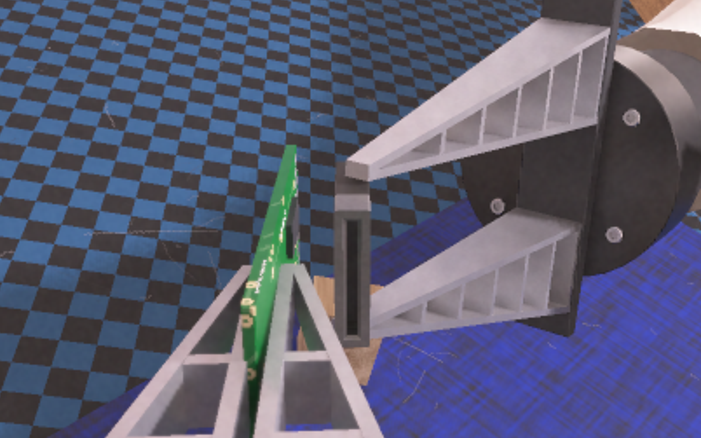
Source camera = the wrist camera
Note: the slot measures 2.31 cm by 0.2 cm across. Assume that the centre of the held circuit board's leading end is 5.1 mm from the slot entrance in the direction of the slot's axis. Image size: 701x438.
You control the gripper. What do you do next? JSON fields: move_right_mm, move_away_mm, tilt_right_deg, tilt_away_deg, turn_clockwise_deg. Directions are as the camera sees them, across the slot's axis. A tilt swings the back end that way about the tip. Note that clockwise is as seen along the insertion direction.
{"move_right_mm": 10.9, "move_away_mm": 16.0, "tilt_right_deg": 2, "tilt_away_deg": 1, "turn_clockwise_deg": 1}
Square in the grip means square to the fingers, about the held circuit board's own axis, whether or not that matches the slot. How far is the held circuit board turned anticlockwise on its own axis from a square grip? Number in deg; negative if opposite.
0
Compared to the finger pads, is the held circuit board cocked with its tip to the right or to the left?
right
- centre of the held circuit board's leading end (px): x=293, y=208
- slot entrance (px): x=352, y=280
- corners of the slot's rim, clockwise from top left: x=346, y=222, x=357, y=222, x=357, y=336, x=346, y=337
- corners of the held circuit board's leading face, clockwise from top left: x=286, y=144, x=296, y=144, x=300, y=269, x=290, y=269
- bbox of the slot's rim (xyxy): [346, 222, 357, 337]
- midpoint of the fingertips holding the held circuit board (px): x=273, y=280
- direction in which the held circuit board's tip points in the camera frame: [-0.03, -0.31, 0.95]
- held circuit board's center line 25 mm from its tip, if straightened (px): x=283, y=278
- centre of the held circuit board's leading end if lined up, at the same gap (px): x=352, y=295
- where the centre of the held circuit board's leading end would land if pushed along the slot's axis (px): x=295, y=195
